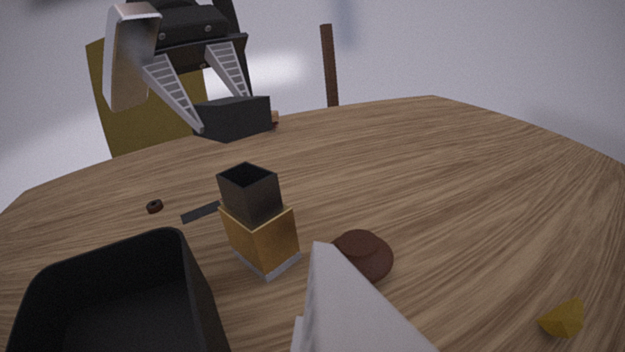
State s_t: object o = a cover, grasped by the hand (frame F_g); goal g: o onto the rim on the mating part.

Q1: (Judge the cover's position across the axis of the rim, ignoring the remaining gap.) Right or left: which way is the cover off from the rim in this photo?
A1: It's off to the left.

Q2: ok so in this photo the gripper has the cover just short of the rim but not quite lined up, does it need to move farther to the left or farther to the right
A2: farther to the right

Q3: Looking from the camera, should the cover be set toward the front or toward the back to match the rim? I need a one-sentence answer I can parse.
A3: It should be set toward the front.

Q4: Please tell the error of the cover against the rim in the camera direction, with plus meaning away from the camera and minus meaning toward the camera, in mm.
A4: +4.2 mm

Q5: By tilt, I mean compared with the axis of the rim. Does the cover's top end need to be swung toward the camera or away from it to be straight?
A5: The top end needs to be swung toward the camera.

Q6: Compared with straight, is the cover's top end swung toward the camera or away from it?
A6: The top end is swung away from the camera.

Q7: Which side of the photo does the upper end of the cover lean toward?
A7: The right.
